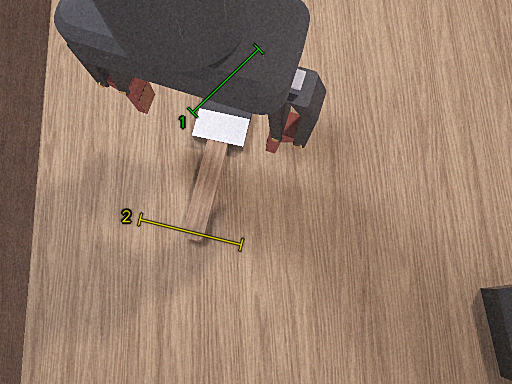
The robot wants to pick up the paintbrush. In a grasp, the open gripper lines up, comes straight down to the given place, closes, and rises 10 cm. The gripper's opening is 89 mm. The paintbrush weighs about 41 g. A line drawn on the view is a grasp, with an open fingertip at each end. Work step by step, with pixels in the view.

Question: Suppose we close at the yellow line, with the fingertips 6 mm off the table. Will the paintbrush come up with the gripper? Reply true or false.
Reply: Open fingertips: (140, 219) and (241, 244)
Way in: clear.
The fingers overlap it by 6 mm from their tips.
Width at the pads: 17 mm
Once gripped, the pads press on it head-on.
Weight: about 41 g
Center of mass: (219, 137), 88 mm horizontally from the middle of where it's gripped
The pads can hold that.
Answer: true
